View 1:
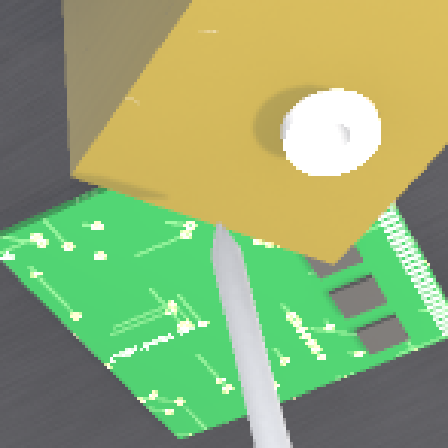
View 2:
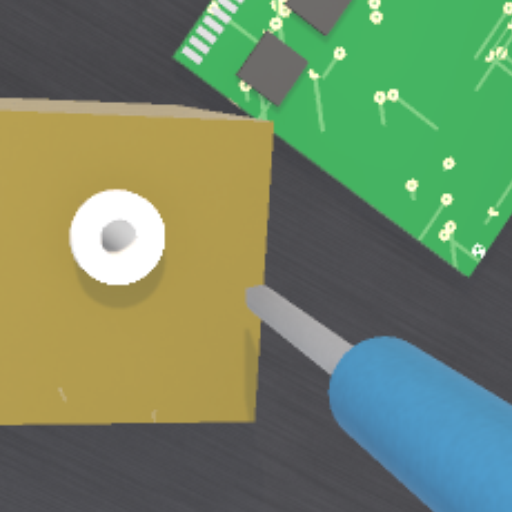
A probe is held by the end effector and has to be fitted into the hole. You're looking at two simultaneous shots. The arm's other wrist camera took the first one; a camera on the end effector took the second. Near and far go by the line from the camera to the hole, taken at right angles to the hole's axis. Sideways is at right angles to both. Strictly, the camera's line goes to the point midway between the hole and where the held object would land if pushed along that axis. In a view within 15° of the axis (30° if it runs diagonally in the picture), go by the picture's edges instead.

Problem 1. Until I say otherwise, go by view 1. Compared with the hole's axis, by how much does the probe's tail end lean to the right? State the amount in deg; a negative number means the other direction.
3

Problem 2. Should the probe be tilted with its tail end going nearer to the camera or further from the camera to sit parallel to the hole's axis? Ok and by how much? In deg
further, 4 degrees

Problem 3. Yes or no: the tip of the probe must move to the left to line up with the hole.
no

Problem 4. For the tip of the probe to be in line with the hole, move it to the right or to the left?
right

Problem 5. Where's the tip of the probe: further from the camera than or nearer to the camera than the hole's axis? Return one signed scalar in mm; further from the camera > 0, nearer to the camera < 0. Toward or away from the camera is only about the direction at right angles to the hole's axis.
8

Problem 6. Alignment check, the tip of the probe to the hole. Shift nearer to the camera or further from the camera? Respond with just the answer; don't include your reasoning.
nearer
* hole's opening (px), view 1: [333, 139]
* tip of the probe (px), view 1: [219, 224]
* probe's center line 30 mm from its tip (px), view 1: [265, 415]
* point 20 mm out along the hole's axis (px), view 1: [369, 266]
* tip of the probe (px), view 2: [247, 290]
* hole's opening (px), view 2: [119, 238]
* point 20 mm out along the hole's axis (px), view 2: [167, 269]
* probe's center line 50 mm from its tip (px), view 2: [422, 421]
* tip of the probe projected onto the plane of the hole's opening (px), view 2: [243, 287]
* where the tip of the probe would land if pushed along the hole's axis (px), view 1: [217, 214]
